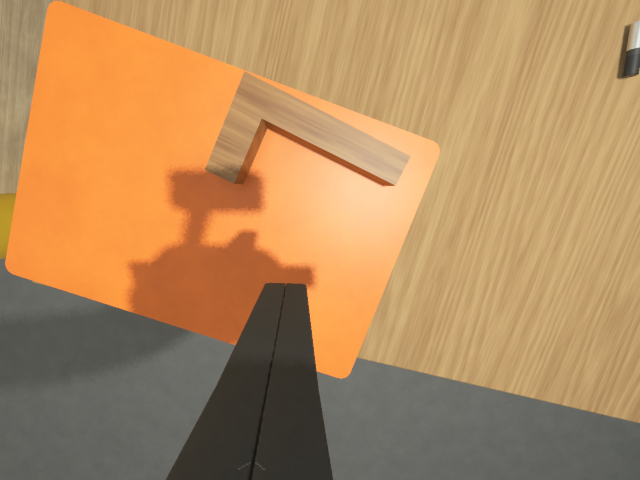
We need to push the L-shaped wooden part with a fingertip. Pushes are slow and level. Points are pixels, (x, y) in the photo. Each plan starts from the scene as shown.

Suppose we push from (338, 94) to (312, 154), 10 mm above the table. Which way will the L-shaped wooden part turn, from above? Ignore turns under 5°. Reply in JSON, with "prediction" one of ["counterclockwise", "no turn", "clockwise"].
{"prediction": "clockwise"}

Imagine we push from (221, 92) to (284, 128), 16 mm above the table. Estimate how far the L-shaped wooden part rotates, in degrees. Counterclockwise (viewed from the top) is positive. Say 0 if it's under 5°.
0

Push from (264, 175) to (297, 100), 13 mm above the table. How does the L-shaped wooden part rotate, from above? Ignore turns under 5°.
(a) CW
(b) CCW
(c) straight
a
